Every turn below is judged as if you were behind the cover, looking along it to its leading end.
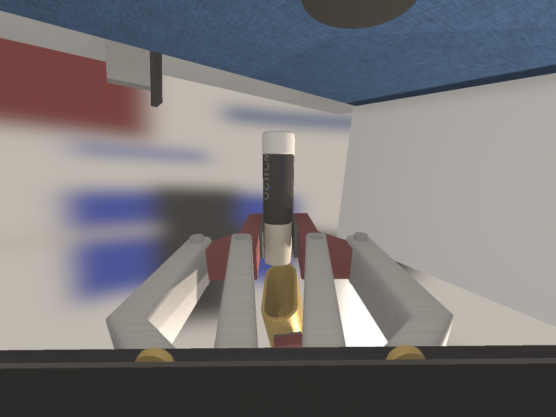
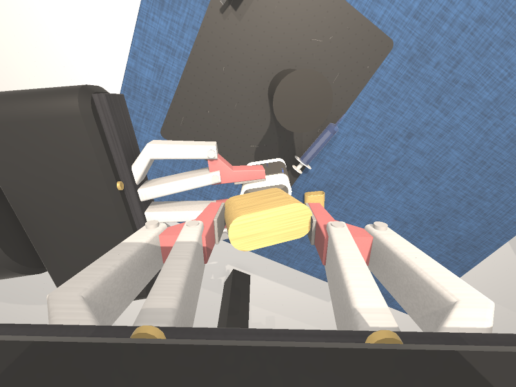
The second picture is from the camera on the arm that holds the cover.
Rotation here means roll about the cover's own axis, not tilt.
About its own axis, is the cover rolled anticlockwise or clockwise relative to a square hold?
anticlockwise
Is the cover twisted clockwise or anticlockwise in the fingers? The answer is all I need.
anticlockwise
